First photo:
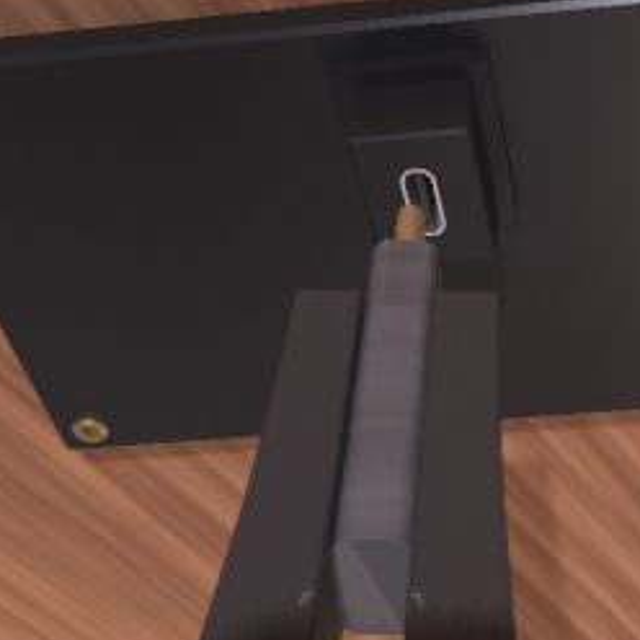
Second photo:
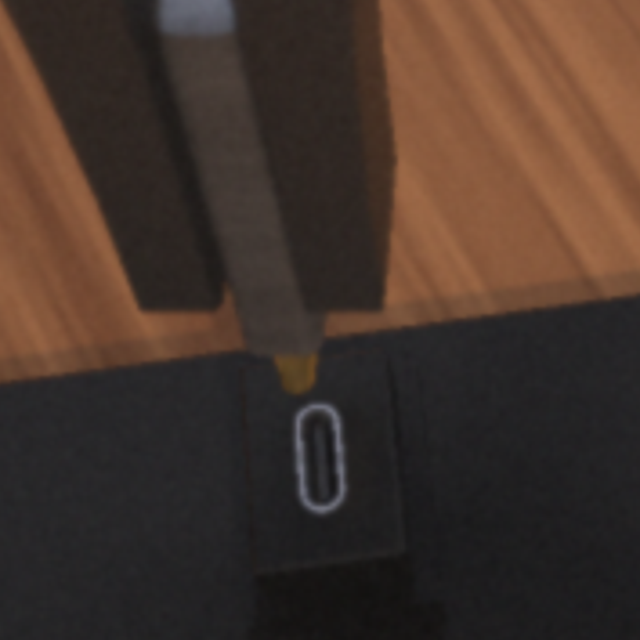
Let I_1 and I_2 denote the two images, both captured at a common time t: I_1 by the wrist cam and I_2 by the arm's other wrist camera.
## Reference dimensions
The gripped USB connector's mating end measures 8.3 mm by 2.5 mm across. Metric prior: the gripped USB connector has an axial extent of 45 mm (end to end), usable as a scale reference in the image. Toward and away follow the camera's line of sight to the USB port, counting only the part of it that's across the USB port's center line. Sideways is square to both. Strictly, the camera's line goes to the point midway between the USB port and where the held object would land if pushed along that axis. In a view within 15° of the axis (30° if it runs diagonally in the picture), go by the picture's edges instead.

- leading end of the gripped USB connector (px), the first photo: (412, 239)
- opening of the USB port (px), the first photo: (423, 202)
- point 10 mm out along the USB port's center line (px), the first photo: (416, 272)
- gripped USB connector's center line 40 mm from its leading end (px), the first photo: (380, 538)
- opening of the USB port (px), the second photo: (320, 457)
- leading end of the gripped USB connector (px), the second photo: (301, 350)
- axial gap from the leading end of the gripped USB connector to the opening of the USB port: 0.0107 m
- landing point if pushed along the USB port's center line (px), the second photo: (322, 398)
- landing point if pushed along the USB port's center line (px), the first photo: (419, 165)
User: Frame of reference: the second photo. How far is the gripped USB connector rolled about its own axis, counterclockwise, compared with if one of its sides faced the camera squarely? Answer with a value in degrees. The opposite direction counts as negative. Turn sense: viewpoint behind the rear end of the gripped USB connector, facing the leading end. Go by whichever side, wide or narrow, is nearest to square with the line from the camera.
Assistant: -17
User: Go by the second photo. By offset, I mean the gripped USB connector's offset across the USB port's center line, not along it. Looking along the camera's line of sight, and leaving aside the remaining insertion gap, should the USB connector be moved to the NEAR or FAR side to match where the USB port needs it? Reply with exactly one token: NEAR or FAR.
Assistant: NEAR
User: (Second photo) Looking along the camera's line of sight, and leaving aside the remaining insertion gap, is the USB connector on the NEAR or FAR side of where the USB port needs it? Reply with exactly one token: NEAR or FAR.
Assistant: FAR
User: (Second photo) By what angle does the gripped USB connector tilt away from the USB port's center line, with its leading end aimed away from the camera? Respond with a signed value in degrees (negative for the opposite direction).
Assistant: -8
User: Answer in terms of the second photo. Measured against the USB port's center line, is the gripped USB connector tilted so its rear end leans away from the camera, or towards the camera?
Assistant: away
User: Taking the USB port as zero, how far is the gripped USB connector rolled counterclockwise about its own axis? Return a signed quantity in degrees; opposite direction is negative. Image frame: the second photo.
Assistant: -8
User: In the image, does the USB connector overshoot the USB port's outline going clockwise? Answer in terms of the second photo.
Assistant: Yes.
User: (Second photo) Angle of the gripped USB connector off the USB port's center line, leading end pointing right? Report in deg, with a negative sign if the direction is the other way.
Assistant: -5
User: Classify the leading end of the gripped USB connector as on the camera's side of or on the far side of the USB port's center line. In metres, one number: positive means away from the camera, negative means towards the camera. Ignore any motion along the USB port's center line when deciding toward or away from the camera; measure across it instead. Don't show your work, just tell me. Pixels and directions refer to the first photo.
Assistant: -0.0051
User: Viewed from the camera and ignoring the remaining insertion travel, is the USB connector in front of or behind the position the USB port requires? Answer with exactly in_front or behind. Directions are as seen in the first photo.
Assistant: in_front
